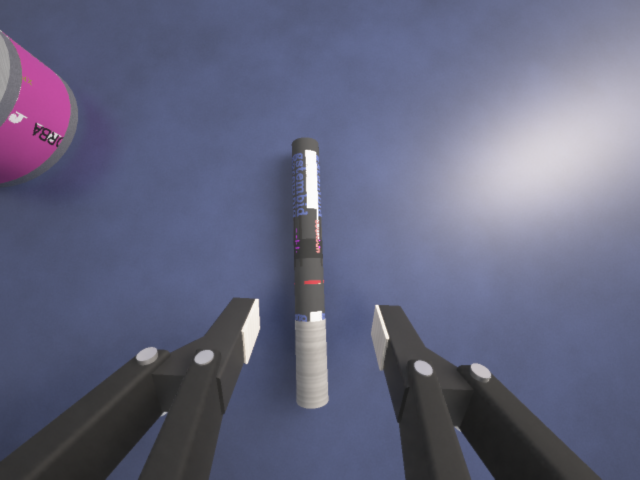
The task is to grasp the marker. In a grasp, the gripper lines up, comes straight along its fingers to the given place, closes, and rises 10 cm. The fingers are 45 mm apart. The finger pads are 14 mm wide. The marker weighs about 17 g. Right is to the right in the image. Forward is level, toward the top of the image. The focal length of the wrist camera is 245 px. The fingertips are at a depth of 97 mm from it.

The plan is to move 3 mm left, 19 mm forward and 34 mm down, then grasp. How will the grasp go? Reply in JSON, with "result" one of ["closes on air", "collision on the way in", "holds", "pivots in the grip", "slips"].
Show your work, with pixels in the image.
Open fingertips: [269, 268] and [351, 272]
Their height above the table: 10 mm
Way in: clear.
The fingers overlap it by 11 mm from their tips.
Width at the pads: 15 mm
Once gripped, the pads press on it about 5° from head-on.
Weight: about 17 g
Center of mass: [308, 263]
The pads can hold that.
Answer: {"result": "holds"}

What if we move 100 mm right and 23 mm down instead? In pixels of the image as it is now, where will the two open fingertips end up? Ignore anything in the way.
[474, 306] and [566, 311]

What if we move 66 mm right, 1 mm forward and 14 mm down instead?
[412, 306] and [511, 311]
